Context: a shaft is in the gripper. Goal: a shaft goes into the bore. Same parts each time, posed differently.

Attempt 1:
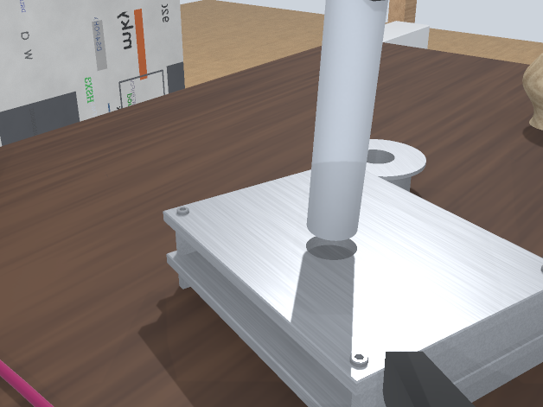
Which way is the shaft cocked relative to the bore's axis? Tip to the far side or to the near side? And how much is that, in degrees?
5° to the far side
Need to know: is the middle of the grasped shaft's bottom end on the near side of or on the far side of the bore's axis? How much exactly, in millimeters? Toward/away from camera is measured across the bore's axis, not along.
0.1 mm to the near side
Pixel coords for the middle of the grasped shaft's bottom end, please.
(332,226)
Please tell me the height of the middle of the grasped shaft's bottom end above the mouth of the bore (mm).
7.7

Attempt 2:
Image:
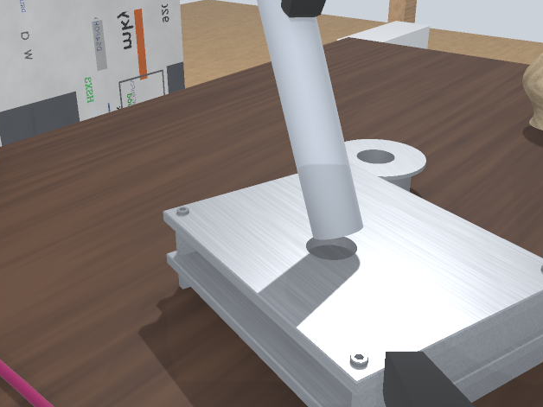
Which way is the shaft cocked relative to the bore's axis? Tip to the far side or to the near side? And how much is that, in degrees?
15° to the near side
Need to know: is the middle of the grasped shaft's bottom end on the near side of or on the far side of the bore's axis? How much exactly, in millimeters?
1.7 mm to the near side
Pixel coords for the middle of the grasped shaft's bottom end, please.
(338,231)
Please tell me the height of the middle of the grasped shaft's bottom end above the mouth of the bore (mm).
6.8

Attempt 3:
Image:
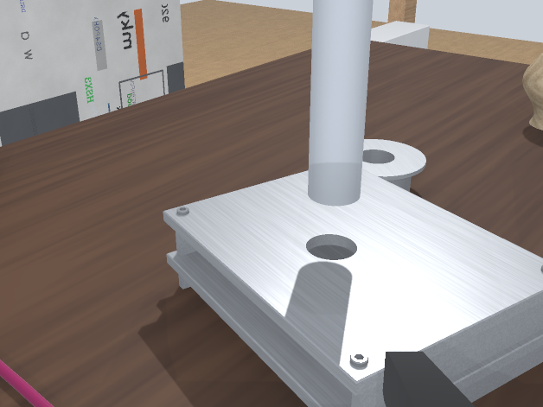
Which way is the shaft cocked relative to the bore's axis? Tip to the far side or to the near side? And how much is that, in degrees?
0°
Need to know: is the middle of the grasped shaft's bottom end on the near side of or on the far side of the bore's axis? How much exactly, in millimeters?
0.0 mm
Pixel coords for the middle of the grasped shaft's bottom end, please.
(333,194)
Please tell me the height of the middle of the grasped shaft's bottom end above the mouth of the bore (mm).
19.1

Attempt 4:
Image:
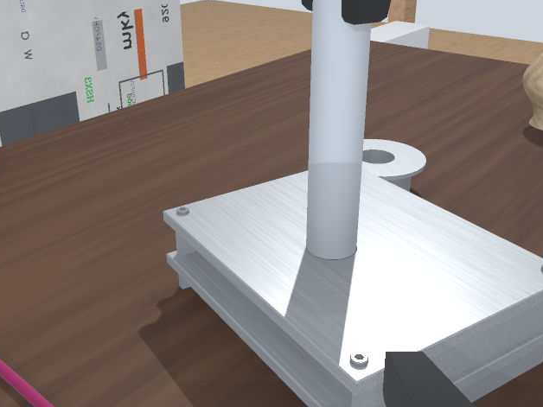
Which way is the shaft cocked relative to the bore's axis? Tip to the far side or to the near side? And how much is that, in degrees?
0°
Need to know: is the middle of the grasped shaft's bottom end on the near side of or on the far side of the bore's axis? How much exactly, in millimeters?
0.0 mm
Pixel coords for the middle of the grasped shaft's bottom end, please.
(331,246)
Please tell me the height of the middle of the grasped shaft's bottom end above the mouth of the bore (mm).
0.1
